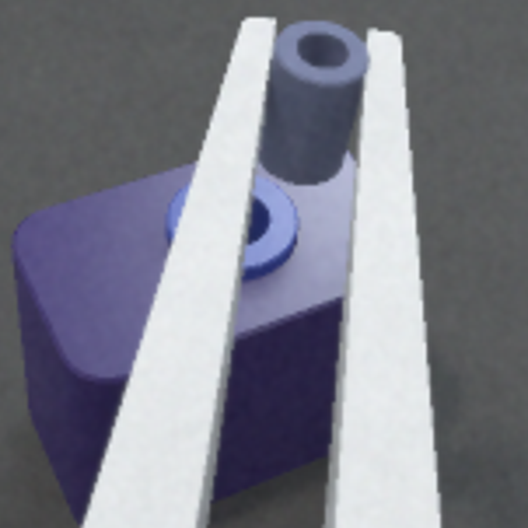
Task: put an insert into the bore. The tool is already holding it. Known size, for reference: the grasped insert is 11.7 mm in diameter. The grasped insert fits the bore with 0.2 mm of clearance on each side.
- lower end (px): [299, 152]
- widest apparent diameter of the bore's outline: 75 px
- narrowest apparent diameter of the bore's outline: 56 px
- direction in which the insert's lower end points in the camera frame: [-0.16, 0.71, 0.69]
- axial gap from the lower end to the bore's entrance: 35.7 mm
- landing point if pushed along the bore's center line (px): [281, 321]
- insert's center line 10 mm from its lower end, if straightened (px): [305, 96]
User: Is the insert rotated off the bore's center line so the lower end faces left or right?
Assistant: left
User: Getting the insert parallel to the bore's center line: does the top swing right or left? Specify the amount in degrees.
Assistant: 5° left
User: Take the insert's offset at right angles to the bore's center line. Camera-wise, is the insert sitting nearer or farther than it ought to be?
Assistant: nearer
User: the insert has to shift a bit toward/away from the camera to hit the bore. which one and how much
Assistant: away, 19.7 mm
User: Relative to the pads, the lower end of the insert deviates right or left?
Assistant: left
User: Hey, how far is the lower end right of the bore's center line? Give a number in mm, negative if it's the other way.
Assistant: 8.7
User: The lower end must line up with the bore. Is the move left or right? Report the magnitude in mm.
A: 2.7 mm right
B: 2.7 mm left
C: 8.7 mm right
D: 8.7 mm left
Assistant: D
